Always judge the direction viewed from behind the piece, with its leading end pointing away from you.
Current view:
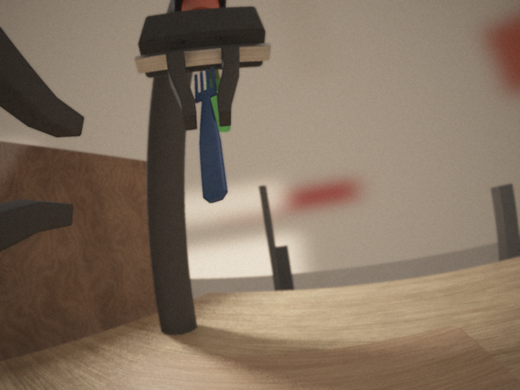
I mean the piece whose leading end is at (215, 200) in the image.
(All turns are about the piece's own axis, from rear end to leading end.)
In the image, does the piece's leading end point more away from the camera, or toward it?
Toward
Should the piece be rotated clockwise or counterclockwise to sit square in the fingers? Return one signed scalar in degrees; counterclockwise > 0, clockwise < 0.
22
